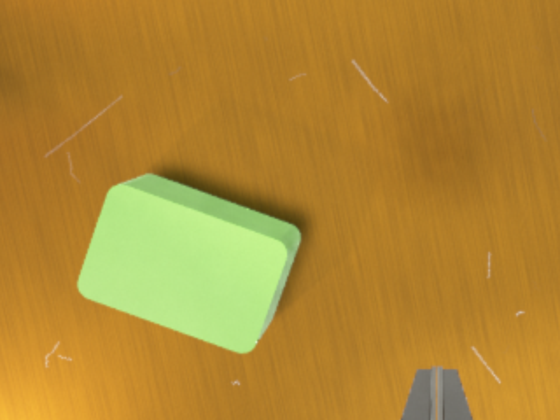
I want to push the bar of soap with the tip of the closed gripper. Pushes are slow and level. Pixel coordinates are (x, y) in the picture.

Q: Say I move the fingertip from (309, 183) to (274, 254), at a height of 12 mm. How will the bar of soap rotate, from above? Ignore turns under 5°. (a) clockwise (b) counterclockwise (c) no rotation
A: a
